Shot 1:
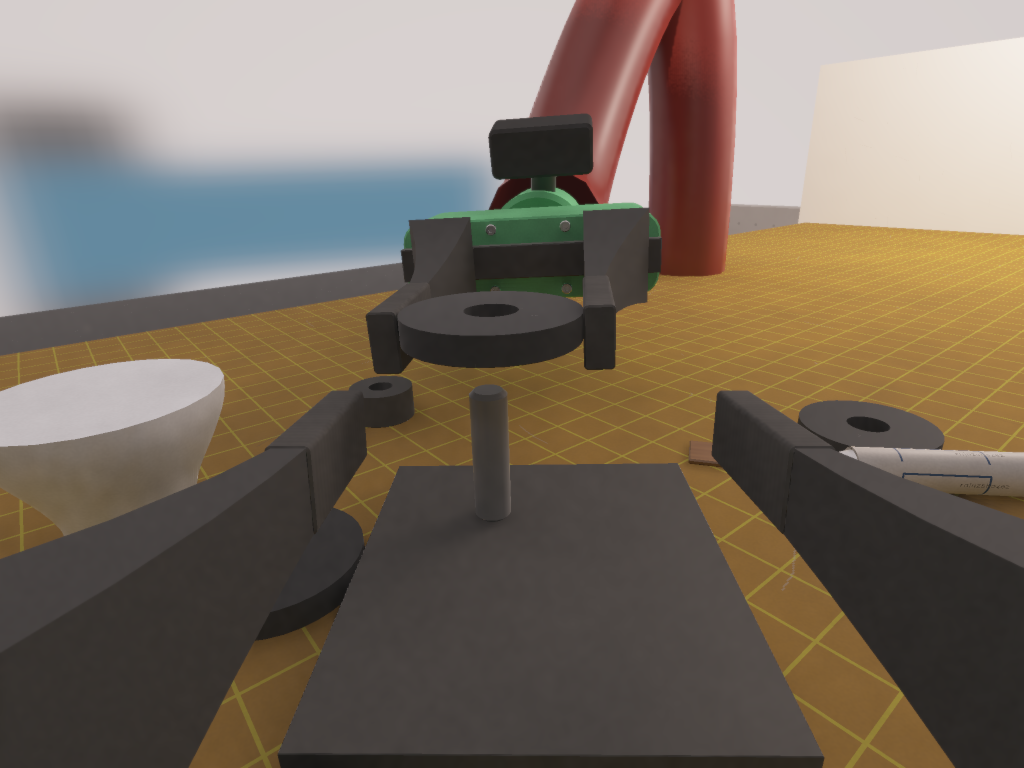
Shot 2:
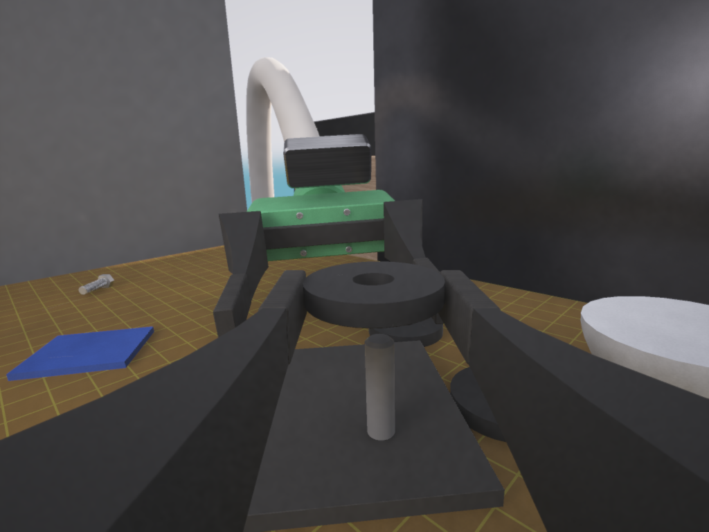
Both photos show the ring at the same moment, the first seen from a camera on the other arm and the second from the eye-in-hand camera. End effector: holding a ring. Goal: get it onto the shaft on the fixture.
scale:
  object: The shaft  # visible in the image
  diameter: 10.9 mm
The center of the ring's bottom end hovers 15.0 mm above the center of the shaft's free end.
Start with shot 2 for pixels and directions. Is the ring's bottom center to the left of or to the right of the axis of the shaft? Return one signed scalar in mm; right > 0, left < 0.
-2
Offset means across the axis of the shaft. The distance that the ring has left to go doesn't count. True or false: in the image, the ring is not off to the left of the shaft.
False
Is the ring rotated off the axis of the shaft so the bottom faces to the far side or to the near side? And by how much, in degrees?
0°
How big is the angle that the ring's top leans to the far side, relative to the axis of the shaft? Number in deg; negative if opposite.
0
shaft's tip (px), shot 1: [488, 389]
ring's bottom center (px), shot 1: [492, 338]
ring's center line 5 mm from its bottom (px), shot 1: [491, 320]
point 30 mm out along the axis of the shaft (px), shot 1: [483, 283]
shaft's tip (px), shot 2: [379, 338]
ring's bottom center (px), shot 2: [373, 300]
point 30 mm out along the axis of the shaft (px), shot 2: [377, 259]
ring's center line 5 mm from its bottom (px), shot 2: [373, 286]
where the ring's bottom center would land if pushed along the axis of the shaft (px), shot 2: [374, 338]
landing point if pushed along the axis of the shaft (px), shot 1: [494, 390]
